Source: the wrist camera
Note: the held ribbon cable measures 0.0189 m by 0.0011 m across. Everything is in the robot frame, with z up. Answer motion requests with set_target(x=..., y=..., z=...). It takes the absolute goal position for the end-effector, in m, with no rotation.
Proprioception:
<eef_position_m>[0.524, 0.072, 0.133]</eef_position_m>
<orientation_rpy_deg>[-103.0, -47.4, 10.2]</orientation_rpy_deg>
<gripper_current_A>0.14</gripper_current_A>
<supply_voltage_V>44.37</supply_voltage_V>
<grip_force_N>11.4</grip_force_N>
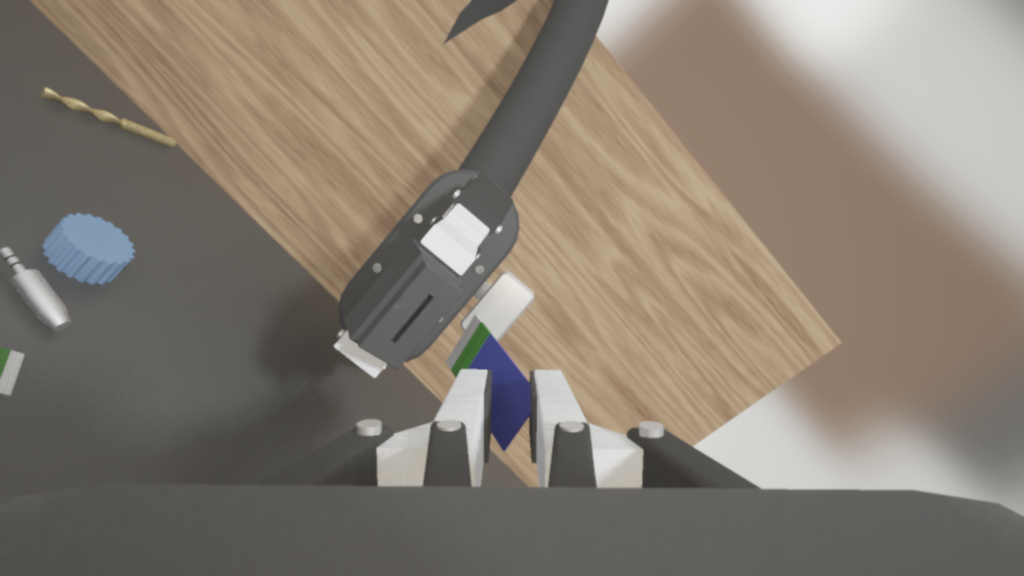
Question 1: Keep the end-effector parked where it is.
set_target(x=0.524, y=0.072, z=0.133)
